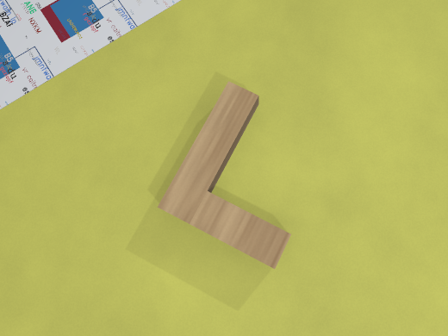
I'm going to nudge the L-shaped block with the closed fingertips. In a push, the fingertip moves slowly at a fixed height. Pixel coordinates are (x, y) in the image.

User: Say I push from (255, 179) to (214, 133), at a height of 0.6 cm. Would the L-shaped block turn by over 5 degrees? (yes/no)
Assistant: yes
